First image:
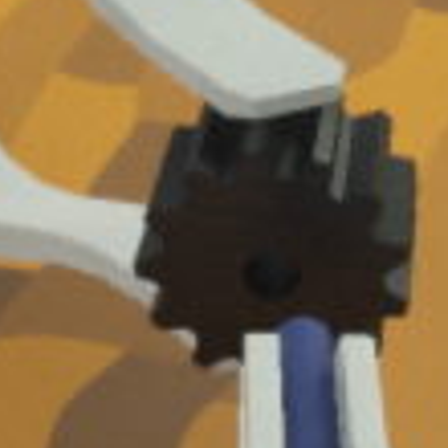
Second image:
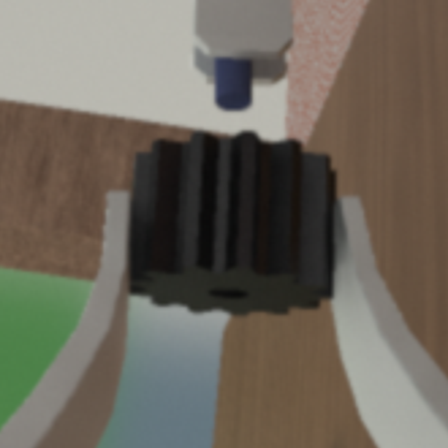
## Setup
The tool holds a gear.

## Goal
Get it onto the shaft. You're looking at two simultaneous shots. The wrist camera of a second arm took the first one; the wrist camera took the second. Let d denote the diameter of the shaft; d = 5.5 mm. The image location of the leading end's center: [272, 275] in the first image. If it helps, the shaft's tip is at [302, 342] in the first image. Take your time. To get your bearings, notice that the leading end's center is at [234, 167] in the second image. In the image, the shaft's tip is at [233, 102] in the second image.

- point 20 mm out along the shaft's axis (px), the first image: [294, 237]
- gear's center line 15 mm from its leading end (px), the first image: [287, 201]
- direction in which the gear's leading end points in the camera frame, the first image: [-0.16, 0.60, -0.79]
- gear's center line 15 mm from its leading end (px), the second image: [230, 271]
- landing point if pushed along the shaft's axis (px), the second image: [234, 93]
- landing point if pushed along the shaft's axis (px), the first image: [275, 341]
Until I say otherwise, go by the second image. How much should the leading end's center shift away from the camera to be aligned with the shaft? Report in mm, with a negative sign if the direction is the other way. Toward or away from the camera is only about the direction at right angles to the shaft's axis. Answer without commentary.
2.5
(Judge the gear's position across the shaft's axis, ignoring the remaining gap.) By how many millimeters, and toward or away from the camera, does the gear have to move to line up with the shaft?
2.5 mm away from the camera.
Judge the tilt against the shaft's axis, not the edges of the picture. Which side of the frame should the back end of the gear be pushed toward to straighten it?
Right
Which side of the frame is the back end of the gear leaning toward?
Left
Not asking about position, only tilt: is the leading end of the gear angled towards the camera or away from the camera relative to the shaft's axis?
towards
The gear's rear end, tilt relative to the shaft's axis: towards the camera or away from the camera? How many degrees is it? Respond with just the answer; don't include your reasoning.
away, 7 deg
